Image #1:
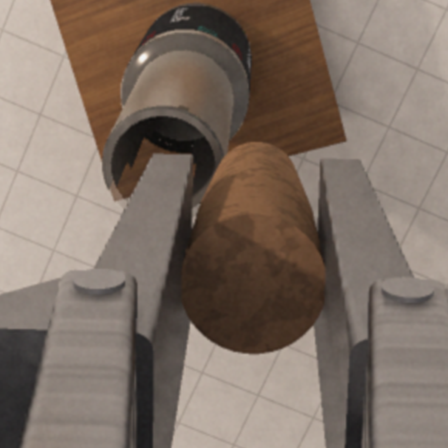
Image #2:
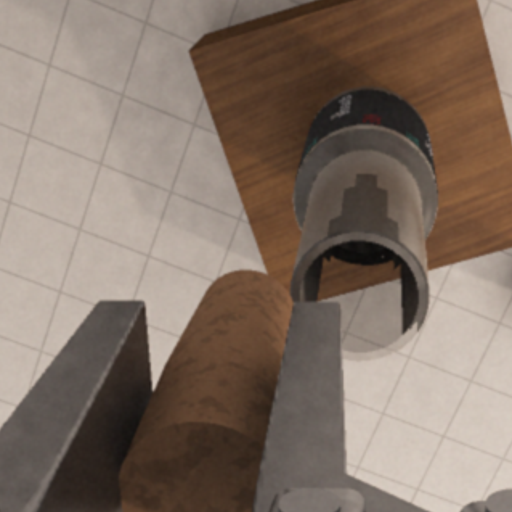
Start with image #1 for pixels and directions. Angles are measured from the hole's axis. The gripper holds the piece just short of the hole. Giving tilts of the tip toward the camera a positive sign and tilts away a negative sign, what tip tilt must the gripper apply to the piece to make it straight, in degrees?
+3°
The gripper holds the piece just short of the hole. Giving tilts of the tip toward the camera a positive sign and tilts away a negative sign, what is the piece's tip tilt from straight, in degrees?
-3°
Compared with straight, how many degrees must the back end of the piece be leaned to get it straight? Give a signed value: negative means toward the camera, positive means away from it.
+3°
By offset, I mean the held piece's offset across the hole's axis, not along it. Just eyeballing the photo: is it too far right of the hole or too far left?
It's too far right.
